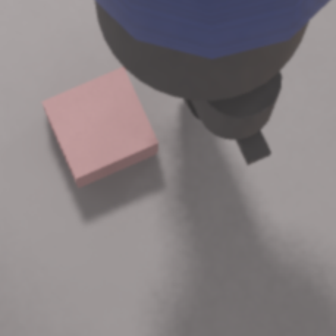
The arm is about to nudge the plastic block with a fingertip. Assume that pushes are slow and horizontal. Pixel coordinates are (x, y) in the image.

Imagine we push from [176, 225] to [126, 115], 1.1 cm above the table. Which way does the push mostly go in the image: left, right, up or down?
up

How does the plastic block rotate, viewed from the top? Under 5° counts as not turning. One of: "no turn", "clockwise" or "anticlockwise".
anticlockwise
